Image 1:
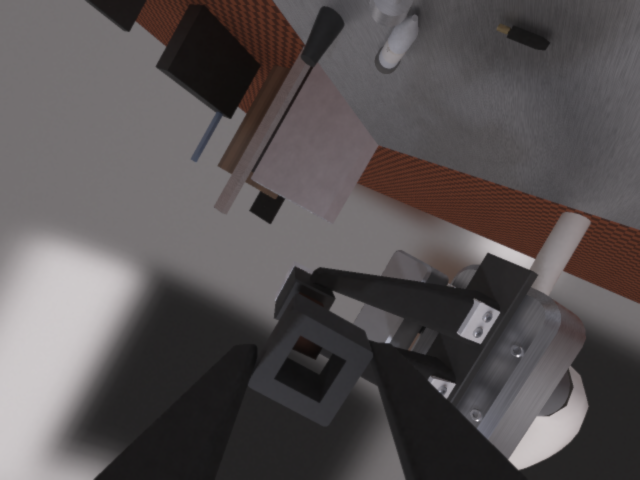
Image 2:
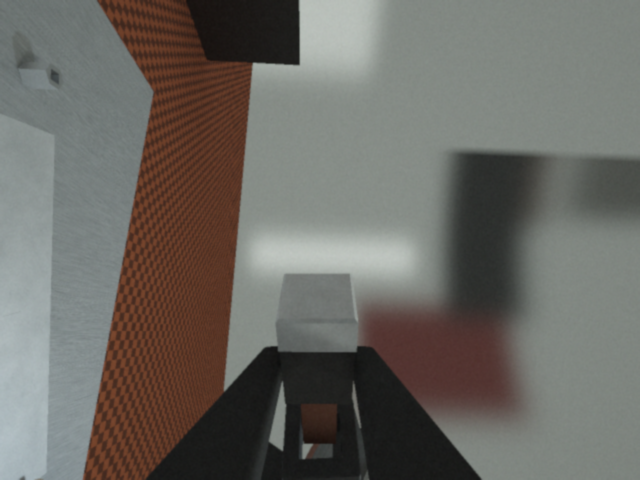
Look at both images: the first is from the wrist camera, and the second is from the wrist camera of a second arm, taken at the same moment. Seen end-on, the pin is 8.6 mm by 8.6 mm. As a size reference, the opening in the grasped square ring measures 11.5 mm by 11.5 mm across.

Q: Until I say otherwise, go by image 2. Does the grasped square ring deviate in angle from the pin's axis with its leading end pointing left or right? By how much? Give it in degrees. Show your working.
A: Leading end at [320, 434]
10 mm back along its center line: [321, 451]
If it were straight, that would be at [320, 454]
The difference has a component of 1.1 px right
At about 3.4 px/mm, that's 1.1 / 3.4 = 0.3 mm
Its rear end leans asin(0.3 / 10) = 2° that way, so its leading end points left
=> 2° left
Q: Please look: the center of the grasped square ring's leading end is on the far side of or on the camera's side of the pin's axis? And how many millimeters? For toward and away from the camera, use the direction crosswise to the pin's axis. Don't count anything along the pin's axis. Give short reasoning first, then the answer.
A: Image 2: leading end at [320, 434], pin at [319, 427]
Image 1: leading end at [311, 345], pin at [309, 339]
Let g be the gap along the axis, d the offset away from image 2's camera, and s the offset to the right in image 2
s ≈ 0.1 mm
In image 2 it looks 1.7 mm out along the axis: 0.5 g - 0.87 d = 1.7
In image 1 it looks 0.3 mm across the axis (right is positive): -0.8 d - 0.6 s = 0.3
Solving: g = 2.6 mm, d = -0.4 mm
=> 0.4 mm to the camera's side
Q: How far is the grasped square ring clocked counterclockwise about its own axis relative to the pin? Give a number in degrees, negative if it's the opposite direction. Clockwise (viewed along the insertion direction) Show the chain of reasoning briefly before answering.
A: Across its leading end, its midline runs from [283, 436] to [357, 433]
Matched to the pin, that would run from [283, 435] to [357, 434]
So it's rolled about 2° clockwise
=> -2
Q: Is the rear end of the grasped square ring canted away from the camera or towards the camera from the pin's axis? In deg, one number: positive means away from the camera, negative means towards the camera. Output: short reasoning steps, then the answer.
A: Leading end at [320, 434]
10 mm back along its center line: [321, 451]
If it were straight, that would be at [320, 454]
The difference has a component of 3.0 px away from the camera
At about 3.62 px/mm, that's 3.0 / 3.62 = 0.8 mm
Its rear end leans asin(0.8 / 10) = 5° that way, so its leading end points towards the camera
=> +5
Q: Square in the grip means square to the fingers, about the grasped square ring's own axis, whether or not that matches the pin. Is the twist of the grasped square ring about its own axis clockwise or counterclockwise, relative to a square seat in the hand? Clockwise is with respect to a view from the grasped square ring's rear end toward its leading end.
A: clockwise
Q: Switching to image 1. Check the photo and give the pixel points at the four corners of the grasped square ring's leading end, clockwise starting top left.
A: [296, 291], [367, 331], [325, 396], [255, 359]
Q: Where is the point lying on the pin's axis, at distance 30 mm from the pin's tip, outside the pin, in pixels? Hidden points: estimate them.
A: [320, 421]
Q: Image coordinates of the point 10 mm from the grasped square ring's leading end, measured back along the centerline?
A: [310, 366]
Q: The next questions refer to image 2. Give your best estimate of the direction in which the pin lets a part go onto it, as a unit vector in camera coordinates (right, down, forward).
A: [-0.01, -0.86, -0.50]
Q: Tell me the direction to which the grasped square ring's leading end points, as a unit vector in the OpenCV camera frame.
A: [-0.04, -0.82, -0.57]
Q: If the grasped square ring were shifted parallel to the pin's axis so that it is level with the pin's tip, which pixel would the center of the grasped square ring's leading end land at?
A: [320, 429]
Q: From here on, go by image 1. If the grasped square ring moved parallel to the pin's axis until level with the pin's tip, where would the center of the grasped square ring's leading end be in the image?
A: [310, 340]
